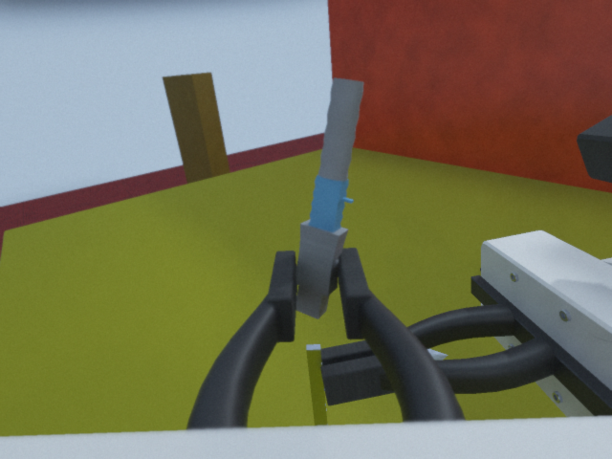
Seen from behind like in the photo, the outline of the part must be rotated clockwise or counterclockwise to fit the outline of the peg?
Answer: counterclockwise
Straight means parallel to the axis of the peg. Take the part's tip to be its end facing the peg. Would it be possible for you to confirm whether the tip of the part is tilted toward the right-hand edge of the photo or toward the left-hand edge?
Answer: It is tilted toward the left-hand edge.
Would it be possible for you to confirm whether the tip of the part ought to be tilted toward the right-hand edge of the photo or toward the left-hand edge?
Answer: It ought to be tilted toward the right-hand edge.
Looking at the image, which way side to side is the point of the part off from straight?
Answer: Left
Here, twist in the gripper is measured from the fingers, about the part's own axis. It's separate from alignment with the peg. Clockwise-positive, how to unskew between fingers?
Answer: -28°
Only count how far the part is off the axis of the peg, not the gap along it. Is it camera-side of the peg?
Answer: Yes.
